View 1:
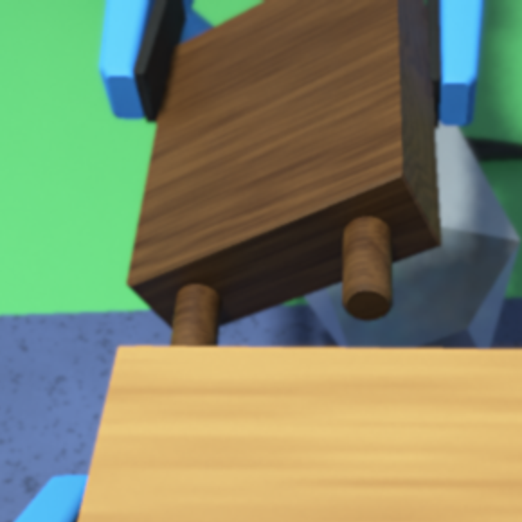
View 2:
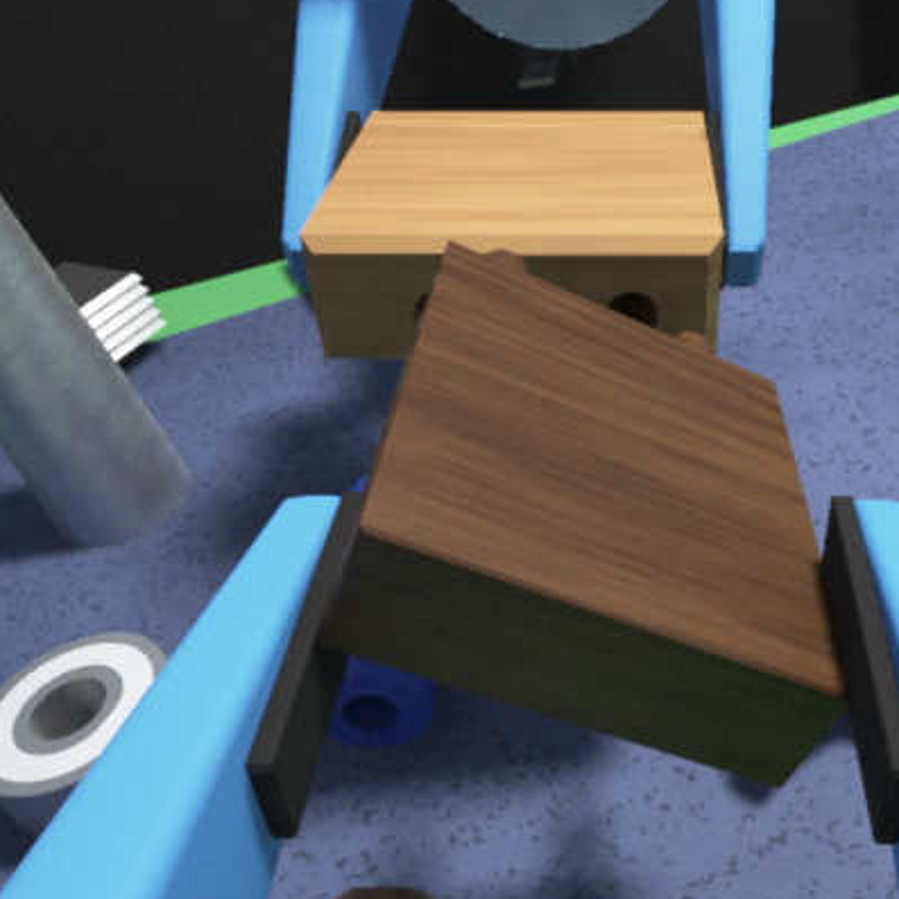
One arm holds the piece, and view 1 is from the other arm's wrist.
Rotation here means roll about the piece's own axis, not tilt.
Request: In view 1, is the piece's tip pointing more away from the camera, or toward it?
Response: Toward
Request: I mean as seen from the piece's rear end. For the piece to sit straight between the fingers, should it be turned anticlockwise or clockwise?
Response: Anticlockwise
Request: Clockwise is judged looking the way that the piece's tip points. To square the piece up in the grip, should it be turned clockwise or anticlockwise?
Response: Anticlockwise
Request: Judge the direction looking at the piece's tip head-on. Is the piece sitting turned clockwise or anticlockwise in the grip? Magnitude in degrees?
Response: Anticlockwise, 25 degrees
